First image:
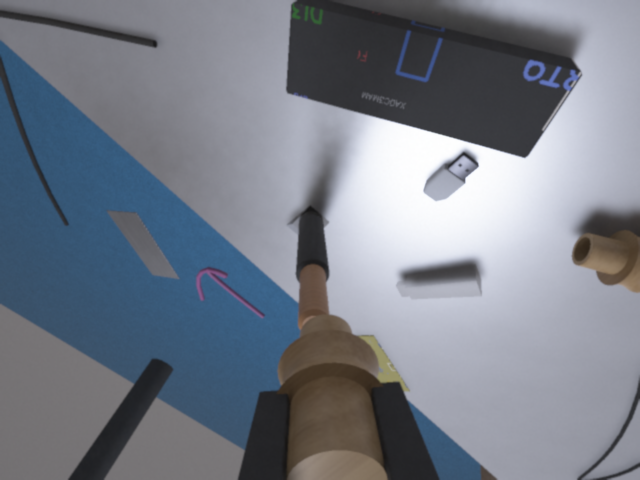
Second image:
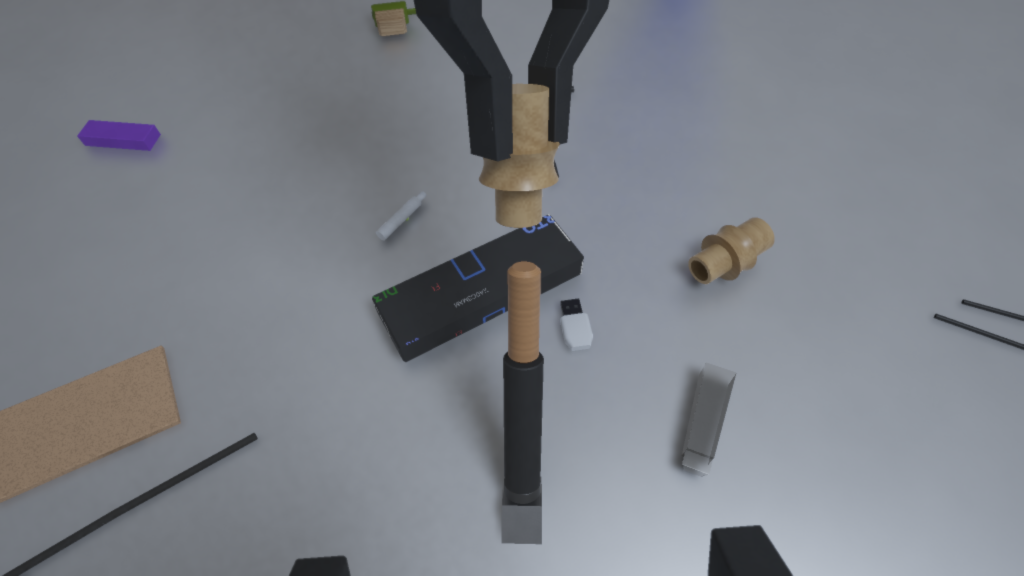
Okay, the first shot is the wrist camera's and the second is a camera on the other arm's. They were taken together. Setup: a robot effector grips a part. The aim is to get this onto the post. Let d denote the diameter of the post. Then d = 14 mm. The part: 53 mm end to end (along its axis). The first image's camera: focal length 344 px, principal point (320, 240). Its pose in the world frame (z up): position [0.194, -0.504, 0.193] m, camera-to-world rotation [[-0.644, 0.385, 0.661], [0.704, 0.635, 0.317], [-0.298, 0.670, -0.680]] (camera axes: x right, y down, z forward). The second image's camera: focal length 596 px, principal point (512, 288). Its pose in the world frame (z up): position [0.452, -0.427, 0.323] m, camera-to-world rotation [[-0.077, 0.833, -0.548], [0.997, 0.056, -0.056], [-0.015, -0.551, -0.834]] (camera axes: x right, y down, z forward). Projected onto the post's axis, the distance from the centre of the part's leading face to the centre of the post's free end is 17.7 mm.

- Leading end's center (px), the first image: (326, 336)
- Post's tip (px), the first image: (314, 325)
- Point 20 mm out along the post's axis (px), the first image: (315, 358)
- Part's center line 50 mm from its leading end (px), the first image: (335, 471)
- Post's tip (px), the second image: (524, 266)
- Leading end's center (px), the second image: (518, 219)
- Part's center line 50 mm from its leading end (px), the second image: (518, 96)
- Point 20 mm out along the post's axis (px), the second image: (524, 222)
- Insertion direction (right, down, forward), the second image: [0.00, 0.89, 0.46]
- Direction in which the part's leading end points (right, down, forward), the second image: [0.01, 0.89, 0.46]
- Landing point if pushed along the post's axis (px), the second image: (518, 257)
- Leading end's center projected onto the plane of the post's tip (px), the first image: (323, 308)
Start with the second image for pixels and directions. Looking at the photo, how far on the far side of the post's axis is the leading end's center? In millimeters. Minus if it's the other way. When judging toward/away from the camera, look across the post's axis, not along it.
+9.0
